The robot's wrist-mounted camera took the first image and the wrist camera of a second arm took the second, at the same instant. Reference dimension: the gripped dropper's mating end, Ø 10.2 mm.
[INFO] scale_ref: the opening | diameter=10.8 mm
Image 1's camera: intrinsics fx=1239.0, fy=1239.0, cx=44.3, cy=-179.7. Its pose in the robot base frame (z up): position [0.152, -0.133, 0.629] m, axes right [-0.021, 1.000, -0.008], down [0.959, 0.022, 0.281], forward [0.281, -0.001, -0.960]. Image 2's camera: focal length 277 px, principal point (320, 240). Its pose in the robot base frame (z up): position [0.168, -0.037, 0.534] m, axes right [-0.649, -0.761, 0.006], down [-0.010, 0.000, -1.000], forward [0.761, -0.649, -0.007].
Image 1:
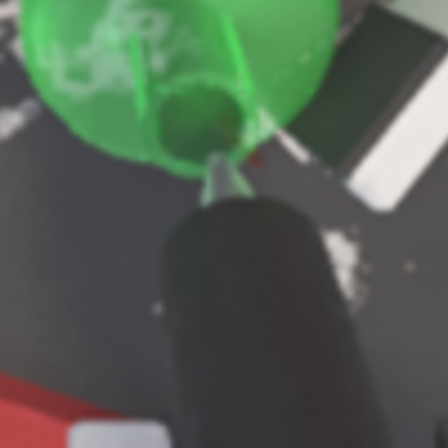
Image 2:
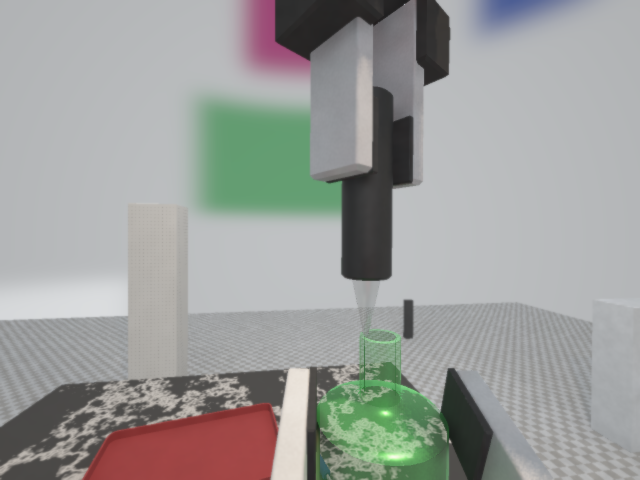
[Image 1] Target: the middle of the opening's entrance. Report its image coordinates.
(200, 125)

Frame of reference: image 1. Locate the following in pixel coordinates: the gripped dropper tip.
(218, 159)

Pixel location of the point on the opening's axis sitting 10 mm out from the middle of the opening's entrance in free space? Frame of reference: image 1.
(211, 172)

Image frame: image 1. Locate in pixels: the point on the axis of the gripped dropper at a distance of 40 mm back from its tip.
(277, 410)

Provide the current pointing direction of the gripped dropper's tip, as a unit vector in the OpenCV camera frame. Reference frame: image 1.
[0.01, -0.28, 0.96]

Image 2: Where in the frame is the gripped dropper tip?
(365, 333)

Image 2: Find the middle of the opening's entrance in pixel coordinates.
(380, 335)

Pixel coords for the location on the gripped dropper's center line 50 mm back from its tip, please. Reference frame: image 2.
(366, 191)

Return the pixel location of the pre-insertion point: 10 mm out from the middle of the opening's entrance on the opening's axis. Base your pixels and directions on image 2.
(380, 306)

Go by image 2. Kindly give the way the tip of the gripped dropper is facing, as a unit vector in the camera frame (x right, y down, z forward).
[-0.01, 1.00, 0.01]

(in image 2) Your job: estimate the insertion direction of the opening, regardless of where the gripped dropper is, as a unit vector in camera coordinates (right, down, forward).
[-0.01, 1.00, 0.01]

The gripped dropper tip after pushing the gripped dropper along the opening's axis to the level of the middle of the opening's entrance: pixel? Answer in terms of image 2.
(365, 333)

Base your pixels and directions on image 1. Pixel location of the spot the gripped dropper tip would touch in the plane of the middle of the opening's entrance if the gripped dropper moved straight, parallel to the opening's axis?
(218, 159)

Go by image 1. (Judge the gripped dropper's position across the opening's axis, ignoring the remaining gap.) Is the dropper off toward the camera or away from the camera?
away from the camera
